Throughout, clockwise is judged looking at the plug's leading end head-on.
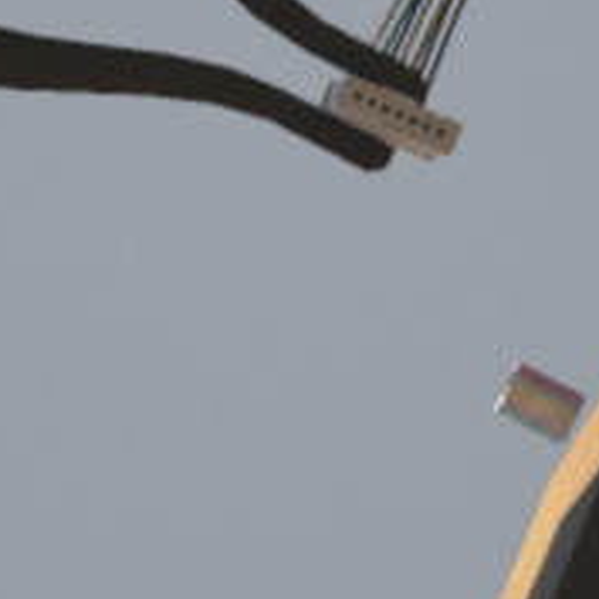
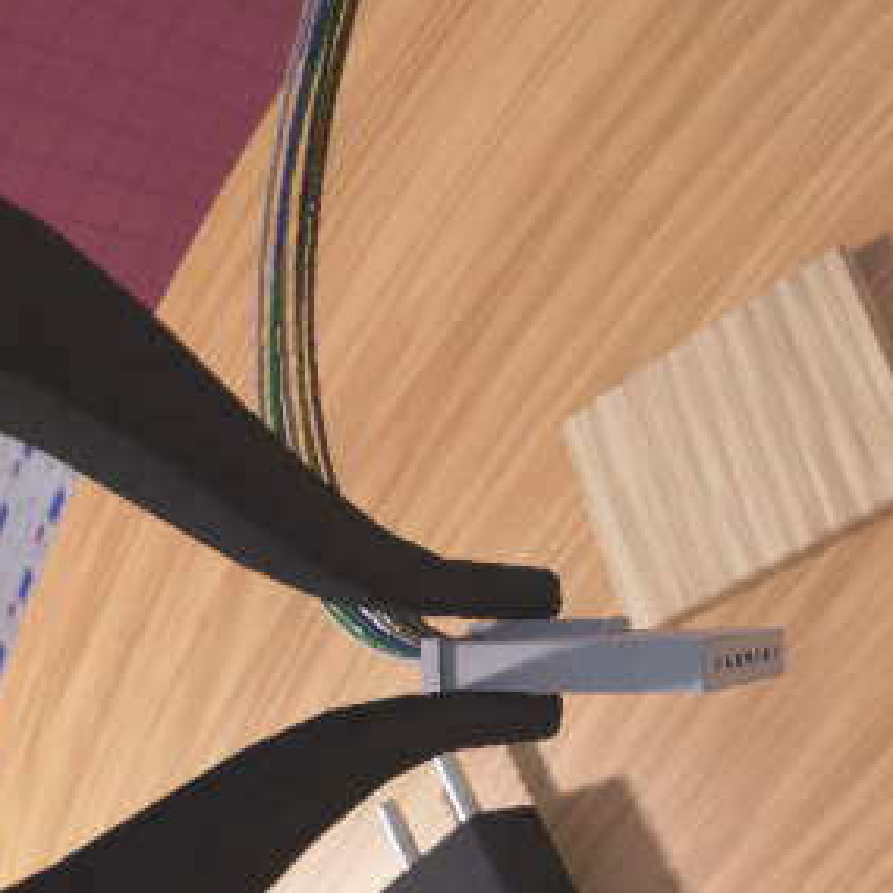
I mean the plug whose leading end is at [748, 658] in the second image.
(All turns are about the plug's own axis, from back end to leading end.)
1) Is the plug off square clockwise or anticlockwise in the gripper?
anticlockwise
